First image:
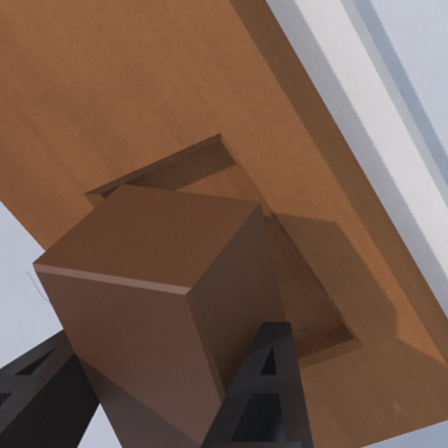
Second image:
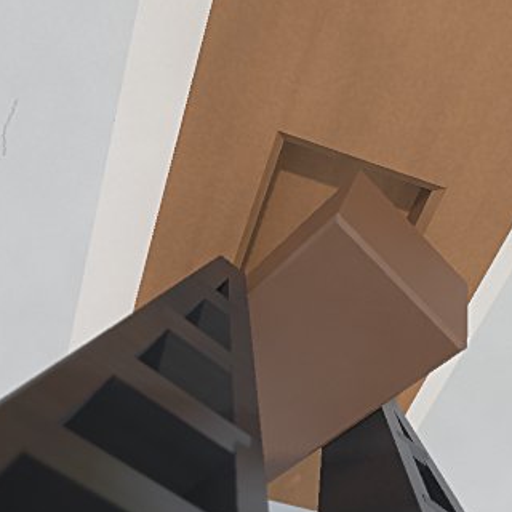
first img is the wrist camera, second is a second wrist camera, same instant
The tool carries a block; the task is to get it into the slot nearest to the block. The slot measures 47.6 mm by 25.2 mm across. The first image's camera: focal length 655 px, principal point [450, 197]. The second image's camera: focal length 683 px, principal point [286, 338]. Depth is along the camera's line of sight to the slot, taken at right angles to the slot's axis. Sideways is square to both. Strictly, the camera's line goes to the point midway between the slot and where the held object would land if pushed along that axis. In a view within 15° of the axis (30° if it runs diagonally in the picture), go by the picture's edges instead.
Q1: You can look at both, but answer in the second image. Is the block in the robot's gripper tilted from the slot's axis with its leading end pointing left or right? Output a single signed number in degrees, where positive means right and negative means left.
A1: 13
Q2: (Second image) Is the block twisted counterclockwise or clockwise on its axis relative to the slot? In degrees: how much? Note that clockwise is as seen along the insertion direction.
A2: clockwise, 24 degrees
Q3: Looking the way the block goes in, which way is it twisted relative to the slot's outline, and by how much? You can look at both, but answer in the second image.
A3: Clockwise, 24°
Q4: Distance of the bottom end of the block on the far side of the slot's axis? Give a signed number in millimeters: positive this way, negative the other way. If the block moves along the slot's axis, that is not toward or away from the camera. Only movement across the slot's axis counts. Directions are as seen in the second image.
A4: 0.2
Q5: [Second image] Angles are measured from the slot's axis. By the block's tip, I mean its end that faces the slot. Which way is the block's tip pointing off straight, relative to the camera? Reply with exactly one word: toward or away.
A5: away
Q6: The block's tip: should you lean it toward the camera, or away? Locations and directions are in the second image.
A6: toward
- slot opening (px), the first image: [233, 275]
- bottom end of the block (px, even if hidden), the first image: [223, 298]
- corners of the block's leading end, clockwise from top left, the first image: [129, 185], [259, 202], [300, 391], [195, 372]
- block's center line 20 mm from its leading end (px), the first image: [158, 387]
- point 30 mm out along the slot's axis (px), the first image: [173, 396]
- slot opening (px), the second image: [308, 294]
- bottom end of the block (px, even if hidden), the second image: [309, 314]
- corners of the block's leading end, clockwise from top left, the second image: [178, 343], [360, 174], [461, 281], [268, 426]
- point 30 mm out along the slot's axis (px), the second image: [314, 403]
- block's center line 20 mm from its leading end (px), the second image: [280, 378]
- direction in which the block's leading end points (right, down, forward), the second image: [0.23, -0.48, 0.85]
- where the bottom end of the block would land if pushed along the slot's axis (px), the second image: [308, 295]
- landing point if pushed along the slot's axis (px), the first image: [233, 276]
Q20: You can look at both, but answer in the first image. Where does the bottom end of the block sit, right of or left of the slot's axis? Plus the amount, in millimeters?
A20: right, 0.2 mm
